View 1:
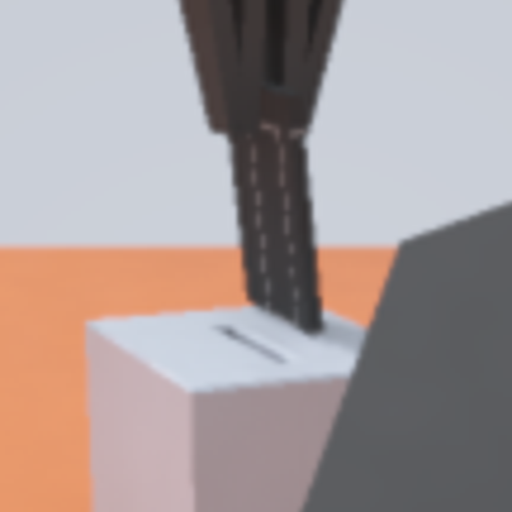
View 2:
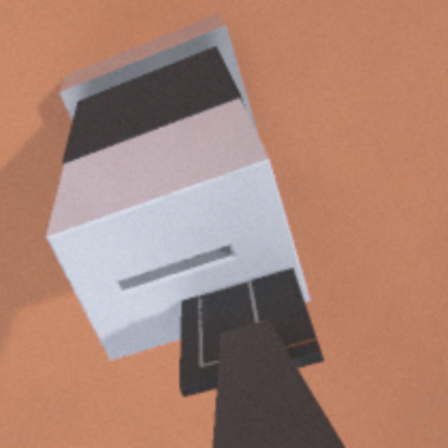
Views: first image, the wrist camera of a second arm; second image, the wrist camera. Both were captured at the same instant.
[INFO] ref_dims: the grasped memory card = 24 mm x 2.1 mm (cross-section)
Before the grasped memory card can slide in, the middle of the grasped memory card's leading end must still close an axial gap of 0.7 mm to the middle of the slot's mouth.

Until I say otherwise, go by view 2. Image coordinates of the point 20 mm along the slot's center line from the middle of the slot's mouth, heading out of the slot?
(180, 327)
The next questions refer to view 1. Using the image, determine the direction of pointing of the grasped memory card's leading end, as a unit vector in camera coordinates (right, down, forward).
[0.11, 0.93, 0.34]
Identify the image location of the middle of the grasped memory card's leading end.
(284, 317)
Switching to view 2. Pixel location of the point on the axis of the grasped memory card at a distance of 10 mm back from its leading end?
(240, 311)
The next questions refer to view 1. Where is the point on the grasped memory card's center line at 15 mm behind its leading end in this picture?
(272, 210)
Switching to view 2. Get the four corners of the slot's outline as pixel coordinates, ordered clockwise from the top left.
(117, 283), (229, 247), (232, 256), (121, 292)
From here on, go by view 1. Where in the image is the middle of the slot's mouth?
(255, 342)
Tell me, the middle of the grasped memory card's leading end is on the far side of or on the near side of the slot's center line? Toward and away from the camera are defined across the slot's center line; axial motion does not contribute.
far side
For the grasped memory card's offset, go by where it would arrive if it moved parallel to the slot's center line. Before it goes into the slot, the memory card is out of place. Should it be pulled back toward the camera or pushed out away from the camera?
Pulled back
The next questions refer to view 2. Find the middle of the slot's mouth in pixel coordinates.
(174, 270)
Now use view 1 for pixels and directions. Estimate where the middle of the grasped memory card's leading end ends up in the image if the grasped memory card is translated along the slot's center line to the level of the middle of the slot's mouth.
(284, 322)
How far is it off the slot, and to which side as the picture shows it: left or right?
4 mm to the right
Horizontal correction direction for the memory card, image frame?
left
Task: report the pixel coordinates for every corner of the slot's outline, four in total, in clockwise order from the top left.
(216, 326), (232, 325), (299, 359), (281, 361)
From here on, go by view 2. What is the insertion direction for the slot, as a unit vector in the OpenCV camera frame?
[0.02, -0.53, 0.85]
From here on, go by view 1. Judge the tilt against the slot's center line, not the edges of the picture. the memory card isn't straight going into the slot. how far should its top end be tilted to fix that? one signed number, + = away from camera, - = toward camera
+4°
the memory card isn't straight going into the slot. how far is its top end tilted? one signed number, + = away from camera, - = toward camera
-4°
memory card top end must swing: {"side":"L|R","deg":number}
{"side":"R","deg":5}
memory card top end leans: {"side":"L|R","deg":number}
{"side":"L","deg":5}
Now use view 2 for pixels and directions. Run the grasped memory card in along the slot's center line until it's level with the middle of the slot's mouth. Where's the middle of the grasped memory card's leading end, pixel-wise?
(237, 286)
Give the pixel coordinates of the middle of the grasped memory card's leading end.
(237, 288)
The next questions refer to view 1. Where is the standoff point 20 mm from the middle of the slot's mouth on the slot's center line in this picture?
(253, 188)
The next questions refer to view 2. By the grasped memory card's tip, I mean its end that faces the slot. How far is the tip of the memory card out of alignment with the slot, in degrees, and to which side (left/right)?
3 degrees, right
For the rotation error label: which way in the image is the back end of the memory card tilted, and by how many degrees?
Left, 3°
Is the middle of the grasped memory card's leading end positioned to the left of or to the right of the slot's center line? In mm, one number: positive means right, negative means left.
12
